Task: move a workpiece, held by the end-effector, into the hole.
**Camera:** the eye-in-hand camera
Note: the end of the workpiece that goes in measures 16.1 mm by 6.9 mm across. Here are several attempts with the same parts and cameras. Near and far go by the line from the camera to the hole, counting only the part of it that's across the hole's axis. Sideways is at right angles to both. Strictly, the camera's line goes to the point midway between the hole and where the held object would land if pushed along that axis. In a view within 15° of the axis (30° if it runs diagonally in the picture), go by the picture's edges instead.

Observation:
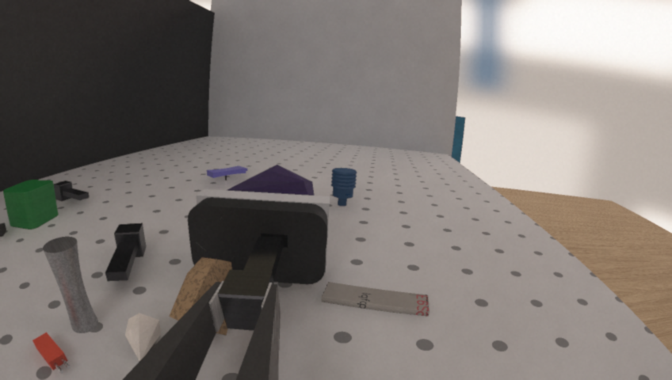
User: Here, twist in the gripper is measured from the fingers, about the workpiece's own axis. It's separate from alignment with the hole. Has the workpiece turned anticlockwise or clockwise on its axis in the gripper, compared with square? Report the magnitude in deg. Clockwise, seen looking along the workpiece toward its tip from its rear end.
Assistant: 0.1° anticlockwise
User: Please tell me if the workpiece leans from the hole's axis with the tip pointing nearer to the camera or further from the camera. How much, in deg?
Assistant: 4.5° nearer
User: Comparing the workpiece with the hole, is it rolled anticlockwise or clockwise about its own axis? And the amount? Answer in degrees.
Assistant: 4.2° anticlockwise

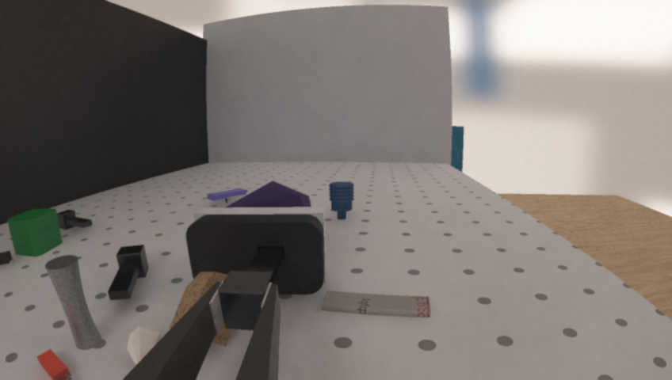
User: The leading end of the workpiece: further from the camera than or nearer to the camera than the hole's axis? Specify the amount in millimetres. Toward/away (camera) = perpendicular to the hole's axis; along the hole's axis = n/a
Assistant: 0.2 mm further
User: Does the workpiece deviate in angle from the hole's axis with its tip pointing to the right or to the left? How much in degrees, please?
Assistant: 0.2° right
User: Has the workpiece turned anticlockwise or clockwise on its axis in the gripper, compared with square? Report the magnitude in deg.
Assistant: 0.1° clockwise
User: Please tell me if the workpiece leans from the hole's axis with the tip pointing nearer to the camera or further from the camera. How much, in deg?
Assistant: 0.1° further
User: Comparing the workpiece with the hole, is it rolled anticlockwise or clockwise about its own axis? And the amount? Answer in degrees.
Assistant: 0.0°

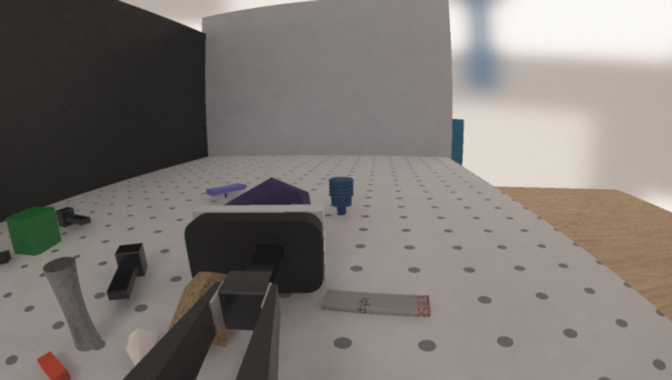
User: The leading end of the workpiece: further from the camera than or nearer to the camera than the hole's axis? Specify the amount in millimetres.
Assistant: 0.0 mm
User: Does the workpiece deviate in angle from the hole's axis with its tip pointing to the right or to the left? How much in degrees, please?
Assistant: 0.0°
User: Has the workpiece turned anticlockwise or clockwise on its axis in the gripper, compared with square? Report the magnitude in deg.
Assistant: 0.0°
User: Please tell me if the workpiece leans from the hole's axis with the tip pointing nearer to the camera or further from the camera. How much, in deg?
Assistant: 0.0°
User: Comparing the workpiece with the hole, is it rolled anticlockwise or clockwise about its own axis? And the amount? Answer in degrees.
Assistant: 0.0°

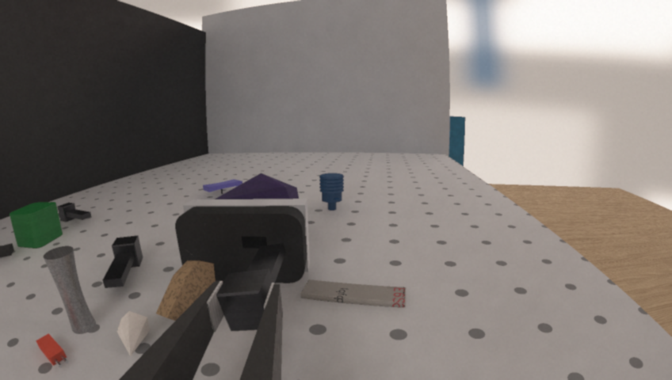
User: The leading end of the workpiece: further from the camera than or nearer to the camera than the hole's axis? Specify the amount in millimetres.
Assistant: 8.3 mm nearer
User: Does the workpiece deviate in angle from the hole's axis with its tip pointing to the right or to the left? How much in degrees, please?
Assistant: 0.5° right
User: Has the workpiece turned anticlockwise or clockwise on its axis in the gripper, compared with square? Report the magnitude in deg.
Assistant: 9.5° anticlockwise
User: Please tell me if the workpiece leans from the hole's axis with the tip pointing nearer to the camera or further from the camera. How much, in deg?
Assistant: 1.4° nearer
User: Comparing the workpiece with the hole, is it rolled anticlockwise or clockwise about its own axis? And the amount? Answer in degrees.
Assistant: 9.5° anticlockwise

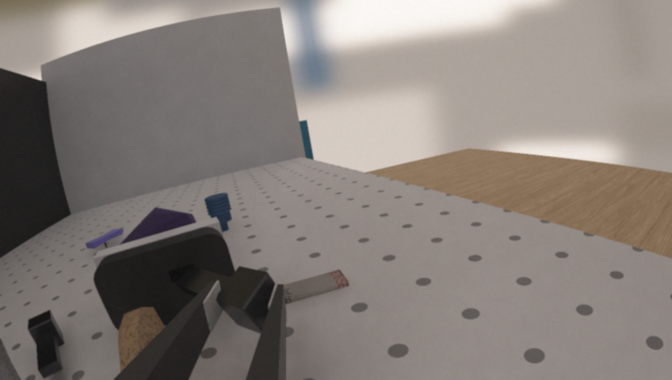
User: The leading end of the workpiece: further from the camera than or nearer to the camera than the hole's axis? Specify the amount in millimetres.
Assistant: 0.4 mm nearer
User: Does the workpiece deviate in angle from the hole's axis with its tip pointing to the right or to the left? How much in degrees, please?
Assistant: 29.4° left
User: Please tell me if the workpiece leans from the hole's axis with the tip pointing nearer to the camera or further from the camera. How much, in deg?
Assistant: 6.6° further
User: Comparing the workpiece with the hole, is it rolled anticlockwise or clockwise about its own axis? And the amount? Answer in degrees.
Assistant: 20.7° anticlockwise

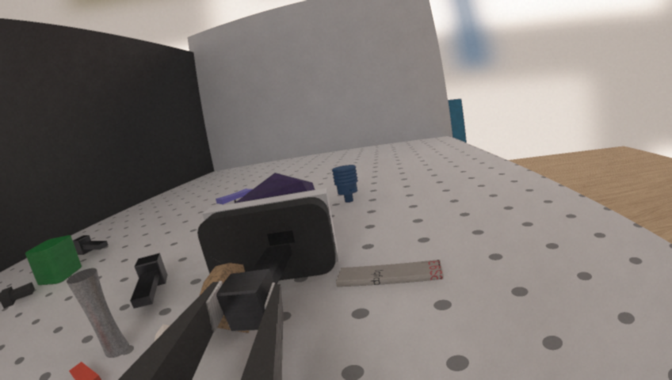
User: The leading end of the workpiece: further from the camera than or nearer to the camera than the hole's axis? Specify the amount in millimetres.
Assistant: 3.3 mm further
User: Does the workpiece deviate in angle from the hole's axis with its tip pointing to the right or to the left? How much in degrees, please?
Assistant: 4.8° right
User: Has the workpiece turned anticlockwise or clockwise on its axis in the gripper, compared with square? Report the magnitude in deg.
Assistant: 11.8° anticlockwise
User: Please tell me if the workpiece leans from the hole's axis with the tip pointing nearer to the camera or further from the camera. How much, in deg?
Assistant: 2.9° nearer
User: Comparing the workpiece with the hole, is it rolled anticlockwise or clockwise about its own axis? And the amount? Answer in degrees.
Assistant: 3.1° anticlockwise

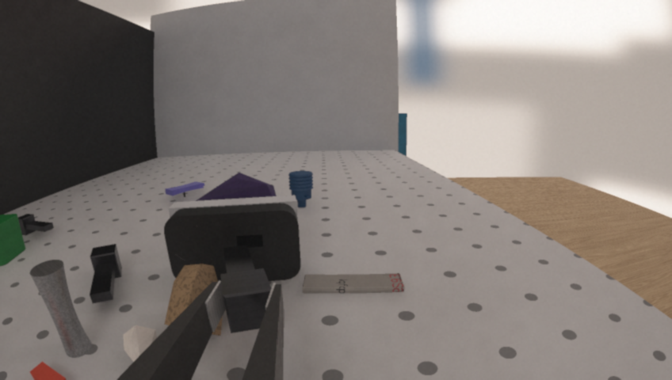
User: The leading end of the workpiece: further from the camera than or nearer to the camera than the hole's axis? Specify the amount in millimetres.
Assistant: 4.2 mm further
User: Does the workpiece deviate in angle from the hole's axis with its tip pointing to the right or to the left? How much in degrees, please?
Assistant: 10.3° left
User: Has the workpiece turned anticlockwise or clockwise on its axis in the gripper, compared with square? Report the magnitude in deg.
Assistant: 0.5° clockwise
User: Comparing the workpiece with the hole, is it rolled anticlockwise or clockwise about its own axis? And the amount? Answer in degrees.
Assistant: 0.2° clockwise

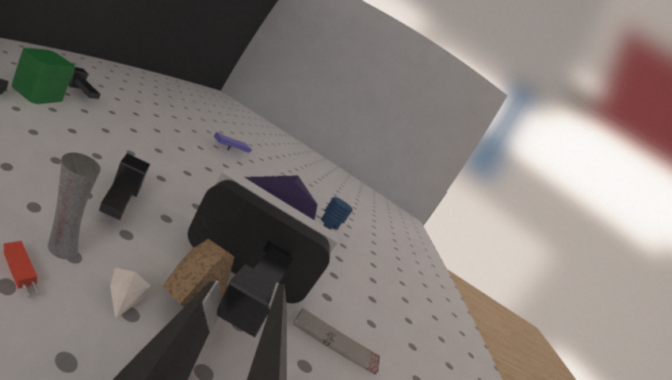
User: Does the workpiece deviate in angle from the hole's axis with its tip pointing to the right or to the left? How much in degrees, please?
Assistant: 7.0° right
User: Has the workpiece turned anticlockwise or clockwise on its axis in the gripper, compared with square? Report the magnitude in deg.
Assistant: 29.2° clockwise
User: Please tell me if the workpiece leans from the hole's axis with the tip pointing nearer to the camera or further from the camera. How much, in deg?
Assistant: 1.4° further
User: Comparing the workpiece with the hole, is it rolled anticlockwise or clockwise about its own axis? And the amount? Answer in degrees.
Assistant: 4.3° anticlockwise
